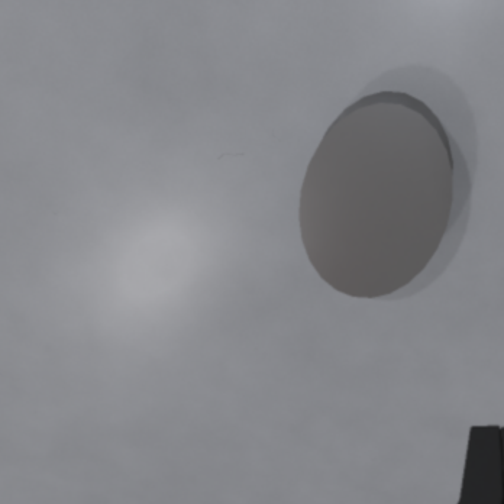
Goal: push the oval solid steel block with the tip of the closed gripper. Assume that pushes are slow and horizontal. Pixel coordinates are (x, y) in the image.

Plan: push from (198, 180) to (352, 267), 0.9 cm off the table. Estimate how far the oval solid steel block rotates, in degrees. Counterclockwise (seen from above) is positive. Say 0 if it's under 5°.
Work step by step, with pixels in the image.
In the image, it goes mostly right.
The center of mass is at (377, 200).
The push's line passes below the center of mass.
Pushing right, below the center of mass, turns it counterclockwise.
Answer: 35
